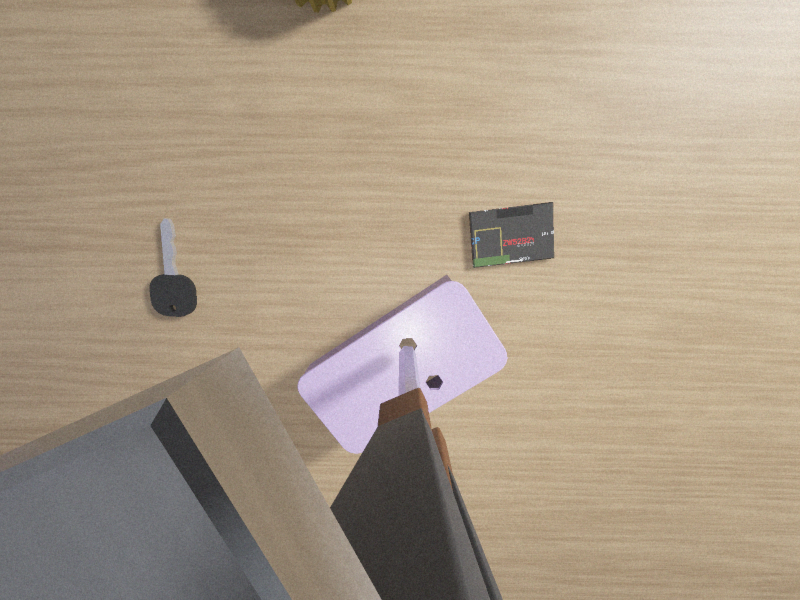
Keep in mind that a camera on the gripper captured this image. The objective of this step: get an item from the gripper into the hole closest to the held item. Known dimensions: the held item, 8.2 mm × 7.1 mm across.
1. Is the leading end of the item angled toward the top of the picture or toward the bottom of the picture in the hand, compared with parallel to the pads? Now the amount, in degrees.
0°

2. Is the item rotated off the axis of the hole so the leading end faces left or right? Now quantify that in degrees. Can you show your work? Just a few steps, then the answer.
Leading end at (407, 353)
30 mm back along its center line: (409, 378)
If it were straight, that would be at (408, 381)
The difference has a component of 0.5 px right
At about 2.52 px/mm, that's 0.5 / 2.52 = 0.2 mm
Its back end leans asin(0.2 / 30) = 0° that way
Final answer: 0°

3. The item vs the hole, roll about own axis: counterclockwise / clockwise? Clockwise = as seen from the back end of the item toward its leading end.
Clockwise

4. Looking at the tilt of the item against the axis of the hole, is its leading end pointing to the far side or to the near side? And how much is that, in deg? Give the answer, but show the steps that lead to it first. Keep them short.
If it were straight, the item would be seen about 22° from end-on
It's seen about 19° from end-on
Its back end leans 22 - 19 = 3° to the near side, so its leading end points to the far side
Final answer: 3° to the far side
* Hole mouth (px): (407, 345)
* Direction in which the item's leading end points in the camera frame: [0.00, -0.18, 0.98]
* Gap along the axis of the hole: 7.3 mm
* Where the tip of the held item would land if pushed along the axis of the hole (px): (407, 347)
